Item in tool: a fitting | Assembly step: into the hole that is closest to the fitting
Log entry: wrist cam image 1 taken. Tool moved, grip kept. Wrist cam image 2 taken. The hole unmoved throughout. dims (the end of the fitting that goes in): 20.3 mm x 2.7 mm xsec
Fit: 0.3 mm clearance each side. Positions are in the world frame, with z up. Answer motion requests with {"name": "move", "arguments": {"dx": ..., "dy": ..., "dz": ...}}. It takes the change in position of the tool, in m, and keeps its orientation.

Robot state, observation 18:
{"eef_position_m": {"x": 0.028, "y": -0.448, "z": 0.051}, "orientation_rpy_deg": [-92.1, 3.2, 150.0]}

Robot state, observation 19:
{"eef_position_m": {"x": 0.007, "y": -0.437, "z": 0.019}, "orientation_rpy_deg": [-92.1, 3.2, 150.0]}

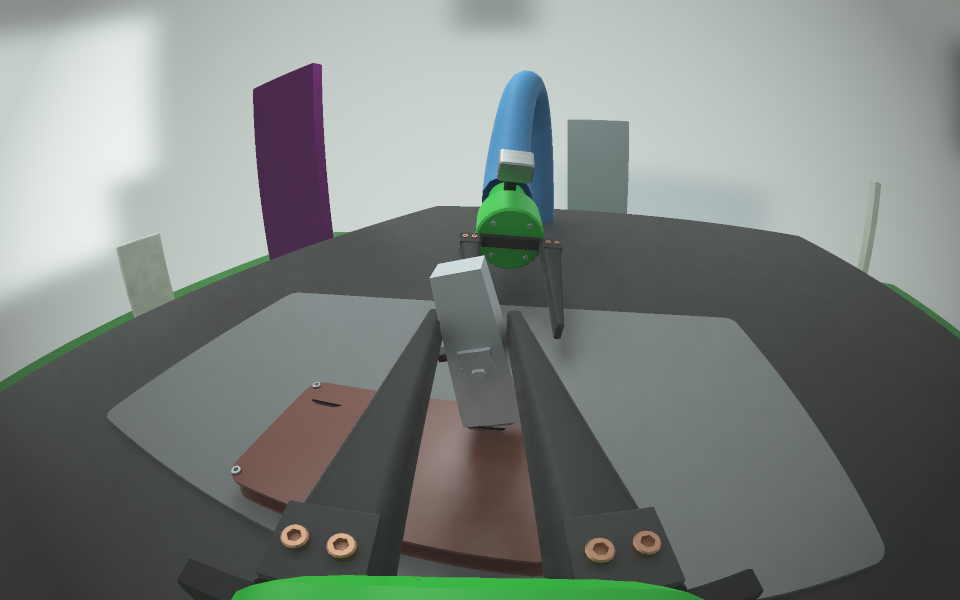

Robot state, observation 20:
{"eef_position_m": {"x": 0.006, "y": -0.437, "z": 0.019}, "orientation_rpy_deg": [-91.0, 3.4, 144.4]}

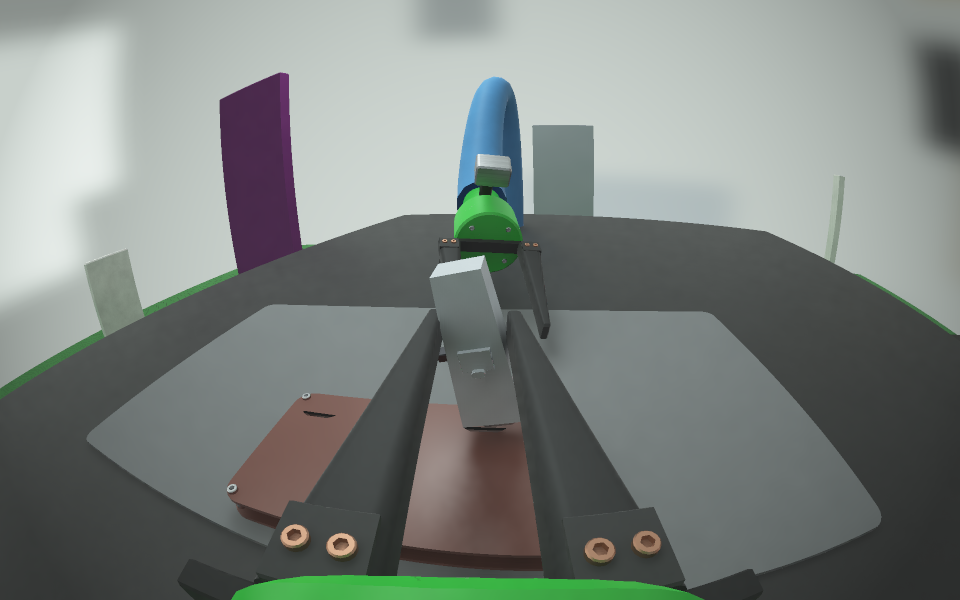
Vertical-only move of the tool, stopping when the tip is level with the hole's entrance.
{"name": "move", "arguments": {"dx": 0.000, "dy": 0.000, "dz": -0.003}}
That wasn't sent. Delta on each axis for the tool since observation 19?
{"x": -0.001, "y": 0.000, "z": 0.000}
